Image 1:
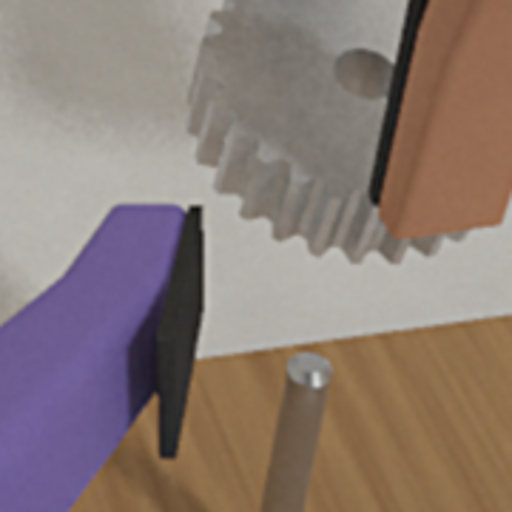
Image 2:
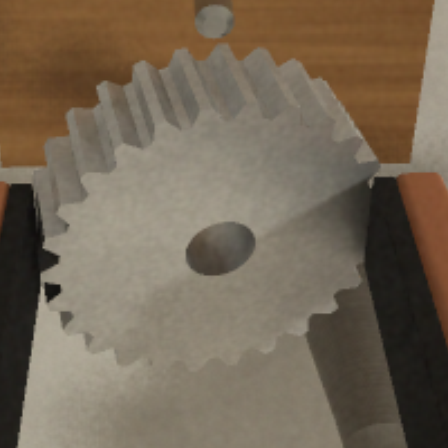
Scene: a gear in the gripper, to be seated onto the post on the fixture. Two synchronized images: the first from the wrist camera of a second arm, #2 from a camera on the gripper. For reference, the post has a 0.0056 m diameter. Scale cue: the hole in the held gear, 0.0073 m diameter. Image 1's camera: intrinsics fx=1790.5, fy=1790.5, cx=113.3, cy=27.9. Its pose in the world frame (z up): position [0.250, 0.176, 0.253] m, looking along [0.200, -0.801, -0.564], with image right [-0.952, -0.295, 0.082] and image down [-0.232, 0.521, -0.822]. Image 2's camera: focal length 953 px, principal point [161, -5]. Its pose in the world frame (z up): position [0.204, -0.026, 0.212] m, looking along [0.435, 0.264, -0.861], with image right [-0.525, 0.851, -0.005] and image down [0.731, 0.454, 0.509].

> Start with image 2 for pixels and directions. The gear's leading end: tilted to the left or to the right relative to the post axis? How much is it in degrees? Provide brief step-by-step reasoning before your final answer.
Leading end at [196, 183]
10 mm back along its center line: [220, 249]
If it were straight, that would be at [198, 251]
The difference has a component of 22.0 px to the right
At about 9.96 px/mm, that's 22.0 / 9.96 = 2.2 mm
Its rear end leans asin(2.2 / 10) = 13° that way, so its leading end points to the left
Final answer: 13° left
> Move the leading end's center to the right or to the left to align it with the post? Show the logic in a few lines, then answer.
Leading end at [196, 183], post at [215, 26]
Gap along the axis ≈ 32.5 mm
Pushed straight on, it lands at [189, 24]
Its miss has a component of 25.1 px to the left
Scale that way ≈ 7.21 px/mm
Offset = 25.1 / 7.21 = 3.5 mm
Final answer: Right
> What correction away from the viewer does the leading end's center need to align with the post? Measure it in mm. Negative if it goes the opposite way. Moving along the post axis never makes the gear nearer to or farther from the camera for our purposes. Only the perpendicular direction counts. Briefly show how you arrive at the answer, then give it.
Image 2: leading end at [196, 183], post at [215, 26]
Image 1: leading end at [345, 132], post at [311, 363]
Let g be the gap along the axis, d the offset away from image 2's camera, and s the offset to the right in image 2
s ≈ -3.5 mm
In image 2 it looks 17.0 mm out along the axis: 0.54 g + 0.84 d + 0.02 s = 17.0
In image 1 it looks 25.7 mm out along the axis: 0.72 g - 0.37 d - 0.59 s = 25.7
Solving: g = 32.5 mm, d = -0.6 mm
Final answer: 0.6
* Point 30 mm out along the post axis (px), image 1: [350, 169]
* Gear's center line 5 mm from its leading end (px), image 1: [355, 103]
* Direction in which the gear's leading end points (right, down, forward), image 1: [-0.14, 0.68, 0.72]
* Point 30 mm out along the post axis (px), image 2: [226, 170]
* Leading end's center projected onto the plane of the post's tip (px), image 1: [303, 342]
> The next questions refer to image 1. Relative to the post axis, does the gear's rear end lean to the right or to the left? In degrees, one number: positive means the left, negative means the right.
-6
